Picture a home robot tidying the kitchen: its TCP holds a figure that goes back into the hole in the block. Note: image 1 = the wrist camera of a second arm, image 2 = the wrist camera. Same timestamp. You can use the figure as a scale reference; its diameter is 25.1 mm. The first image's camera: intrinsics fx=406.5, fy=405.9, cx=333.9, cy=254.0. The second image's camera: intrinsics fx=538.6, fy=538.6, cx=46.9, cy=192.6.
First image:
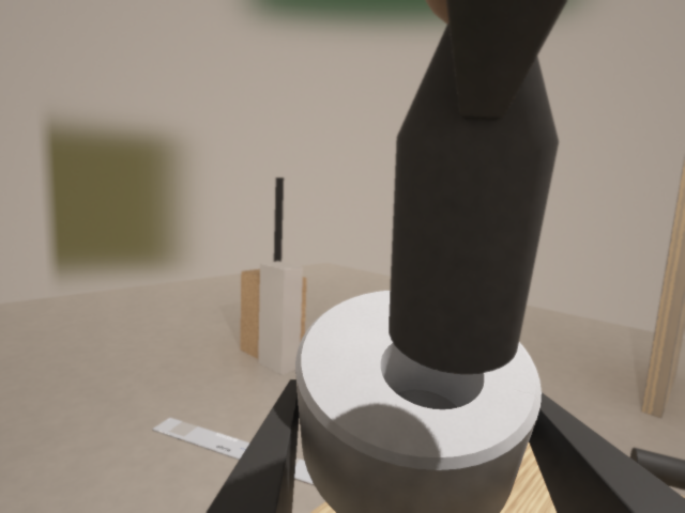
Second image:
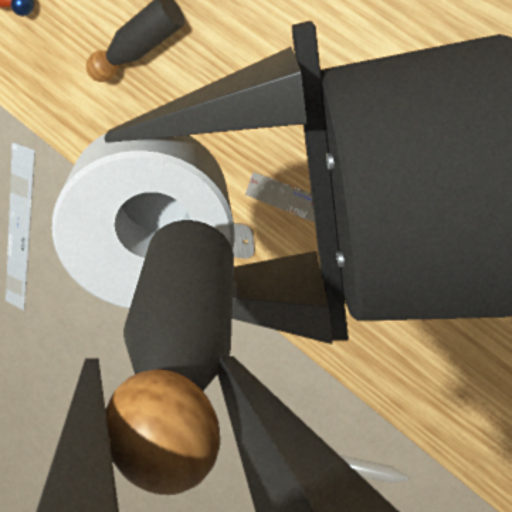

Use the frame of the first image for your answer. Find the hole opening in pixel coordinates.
[431, 367]

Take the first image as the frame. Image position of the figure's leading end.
[450, 334]

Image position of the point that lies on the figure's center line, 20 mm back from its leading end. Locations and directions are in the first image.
[461, 243]

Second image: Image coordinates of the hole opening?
[152, 226]

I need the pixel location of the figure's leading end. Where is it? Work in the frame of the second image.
[189, 256]

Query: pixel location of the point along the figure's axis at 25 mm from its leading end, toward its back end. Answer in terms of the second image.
[181, 306]

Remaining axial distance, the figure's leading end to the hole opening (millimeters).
21.5 mm

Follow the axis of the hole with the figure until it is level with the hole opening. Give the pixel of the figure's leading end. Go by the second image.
[189, 223]

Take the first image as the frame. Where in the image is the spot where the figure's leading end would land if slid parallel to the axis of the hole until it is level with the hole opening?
[438, 407]

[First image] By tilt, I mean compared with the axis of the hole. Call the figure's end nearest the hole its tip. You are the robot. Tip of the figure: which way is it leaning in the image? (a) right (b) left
a

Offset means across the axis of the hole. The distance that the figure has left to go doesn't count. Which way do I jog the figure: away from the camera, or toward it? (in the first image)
away

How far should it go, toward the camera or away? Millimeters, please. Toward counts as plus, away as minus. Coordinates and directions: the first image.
-11.8 mm

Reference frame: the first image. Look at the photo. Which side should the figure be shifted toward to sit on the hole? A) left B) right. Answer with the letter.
A

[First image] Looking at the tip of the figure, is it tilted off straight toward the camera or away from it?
Toward

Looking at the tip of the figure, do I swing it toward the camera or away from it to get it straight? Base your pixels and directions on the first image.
Away
